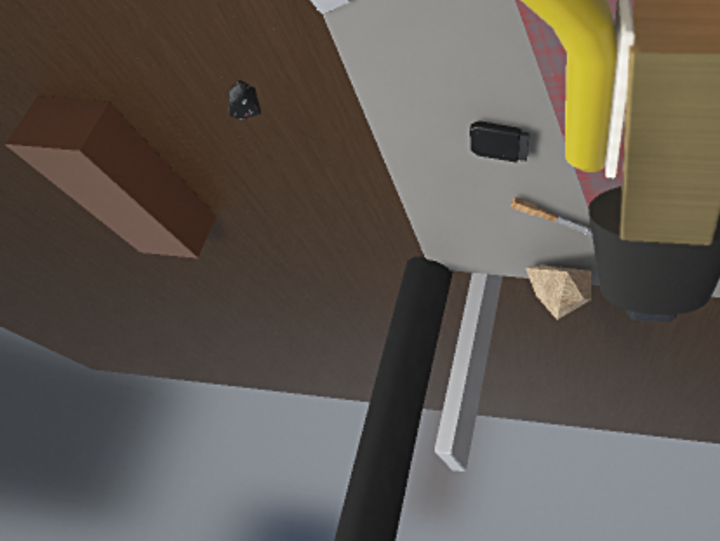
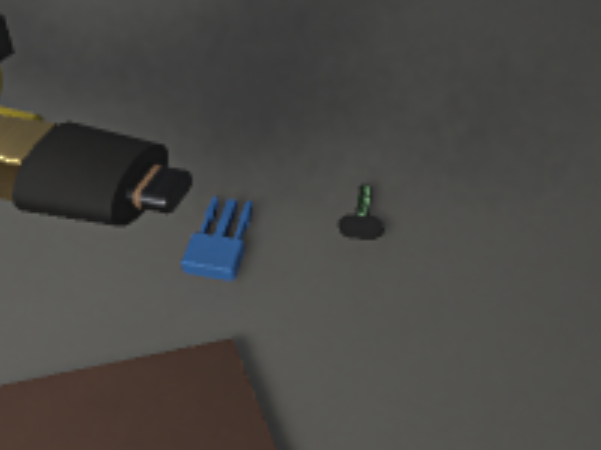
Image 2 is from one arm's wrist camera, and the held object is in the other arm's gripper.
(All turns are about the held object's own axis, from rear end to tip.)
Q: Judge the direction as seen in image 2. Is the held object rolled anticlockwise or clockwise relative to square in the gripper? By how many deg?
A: Anticlockwise, 8°
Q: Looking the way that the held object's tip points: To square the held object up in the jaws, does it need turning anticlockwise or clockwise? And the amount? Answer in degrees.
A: Anticlockwise, 8°
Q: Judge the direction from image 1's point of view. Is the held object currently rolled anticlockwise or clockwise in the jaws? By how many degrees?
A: Clockwise, 8°
